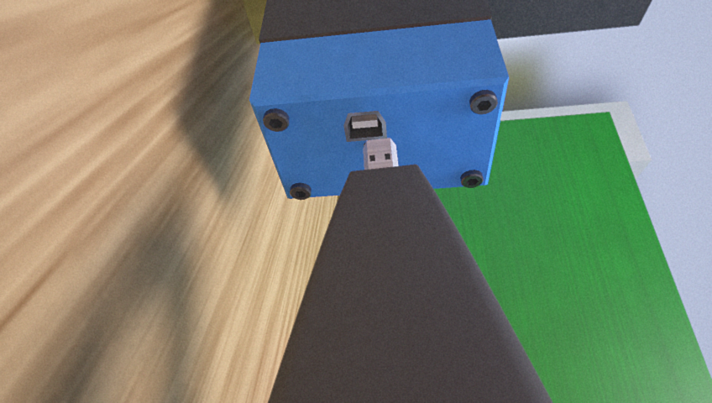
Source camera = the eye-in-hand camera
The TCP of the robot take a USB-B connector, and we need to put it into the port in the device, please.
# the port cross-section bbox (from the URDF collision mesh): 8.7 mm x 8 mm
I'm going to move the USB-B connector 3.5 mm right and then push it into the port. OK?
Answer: No. That move goes the wrong way. Swing the USB-B connector's back end 3 degrees toward the camera, pivoting on its tip. Move the USB-B connector 3.5 mm left. Then slide it straight in.
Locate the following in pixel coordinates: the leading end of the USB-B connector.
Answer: (379, 148)
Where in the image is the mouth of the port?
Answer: (364, 126)
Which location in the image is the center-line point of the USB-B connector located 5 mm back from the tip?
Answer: (381, 164)
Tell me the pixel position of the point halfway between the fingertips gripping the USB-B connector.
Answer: (387, 199)
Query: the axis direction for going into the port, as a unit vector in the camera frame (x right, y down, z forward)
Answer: [-0.01, -0.81, 0.59]
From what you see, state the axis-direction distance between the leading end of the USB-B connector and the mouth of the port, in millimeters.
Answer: 8.0 mm
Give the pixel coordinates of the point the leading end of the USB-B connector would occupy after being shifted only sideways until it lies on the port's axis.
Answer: (365, 149)
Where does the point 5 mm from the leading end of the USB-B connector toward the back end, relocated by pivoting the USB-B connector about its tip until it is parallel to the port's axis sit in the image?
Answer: (380, 163)
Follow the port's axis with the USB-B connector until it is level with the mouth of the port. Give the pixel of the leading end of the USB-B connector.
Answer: (378, 125)
